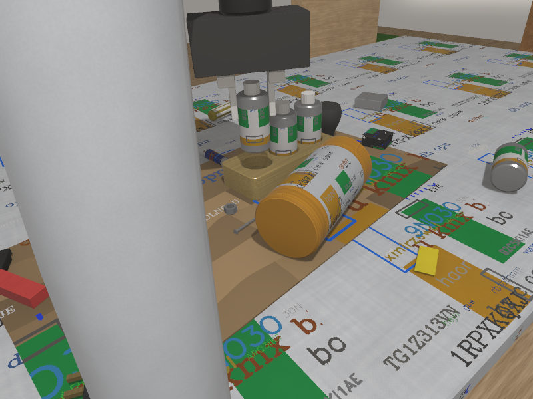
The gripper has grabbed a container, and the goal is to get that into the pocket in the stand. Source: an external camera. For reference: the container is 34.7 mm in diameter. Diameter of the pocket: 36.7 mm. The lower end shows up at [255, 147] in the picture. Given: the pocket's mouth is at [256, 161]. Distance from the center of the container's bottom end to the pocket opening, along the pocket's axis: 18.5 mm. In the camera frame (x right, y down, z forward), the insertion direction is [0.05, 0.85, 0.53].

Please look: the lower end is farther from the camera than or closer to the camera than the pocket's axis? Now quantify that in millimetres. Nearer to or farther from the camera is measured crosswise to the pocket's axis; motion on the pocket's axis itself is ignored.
Can't tell exactly from this view: probably between 10 mm closer and 1 mm farther. A closer look or another angle would help.
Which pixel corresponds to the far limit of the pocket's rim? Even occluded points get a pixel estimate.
[256, 154]
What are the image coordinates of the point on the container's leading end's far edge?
[255, 142]
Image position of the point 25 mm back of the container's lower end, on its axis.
[254, 127]
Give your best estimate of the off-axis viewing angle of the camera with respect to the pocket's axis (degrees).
63
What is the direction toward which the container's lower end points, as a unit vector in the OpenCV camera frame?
[0.05, 0.85, 0.53]
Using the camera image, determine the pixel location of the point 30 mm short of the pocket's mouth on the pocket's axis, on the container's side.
[255, 137]
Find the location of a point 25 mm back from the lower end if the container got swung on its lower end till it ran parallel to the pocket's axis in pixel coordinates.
[254, 127]
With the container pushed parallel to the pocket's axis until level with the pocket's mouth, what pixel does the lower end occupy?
[256, 161]
